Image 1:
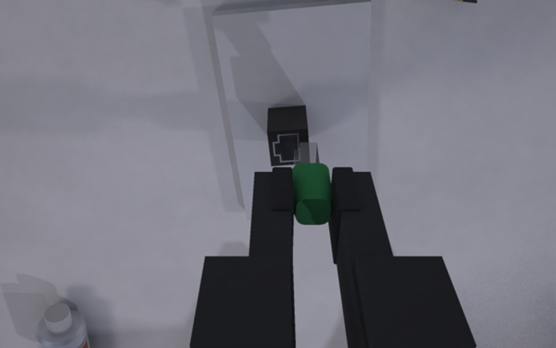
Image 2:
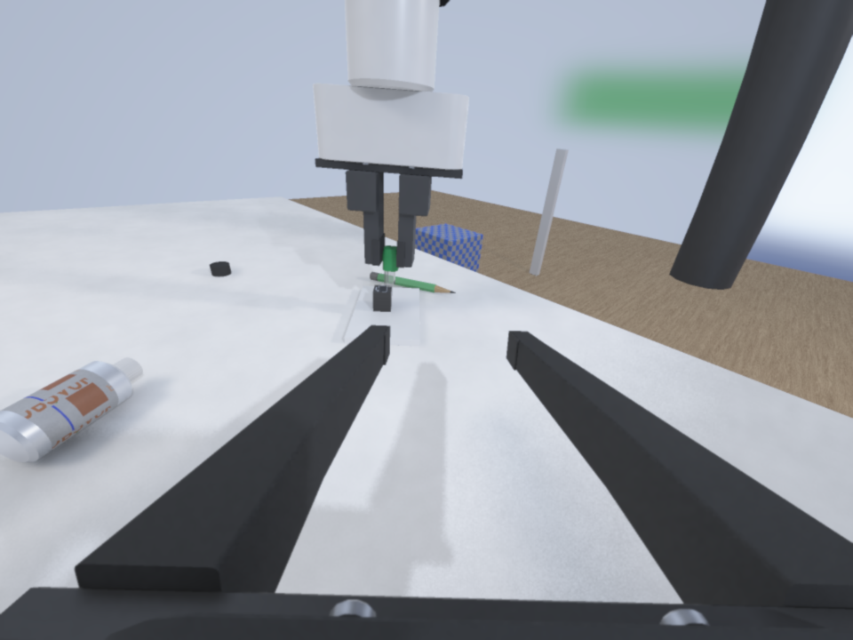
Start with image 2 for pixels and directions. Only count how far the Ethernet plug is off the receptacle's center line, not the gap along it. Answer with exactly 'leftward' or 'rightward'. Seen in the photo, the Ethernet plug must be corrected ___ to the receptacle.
leftward

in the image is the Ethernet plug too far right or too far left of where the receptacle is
too far right

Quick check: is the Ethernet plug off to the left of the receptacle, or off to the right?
It's off to the right.

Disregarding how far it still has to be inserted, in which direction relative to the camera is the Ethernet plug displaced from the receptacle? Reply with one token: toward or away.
toward

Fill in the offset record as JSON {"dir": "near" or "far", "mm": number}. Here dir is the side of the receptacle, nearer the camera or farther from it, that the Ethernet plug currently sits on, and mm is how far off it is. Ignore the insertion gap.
{"dir": "near", "mm": 1.2}

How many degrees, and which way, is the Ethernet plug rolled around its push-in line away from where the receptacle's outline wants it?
5.1° clockwise.
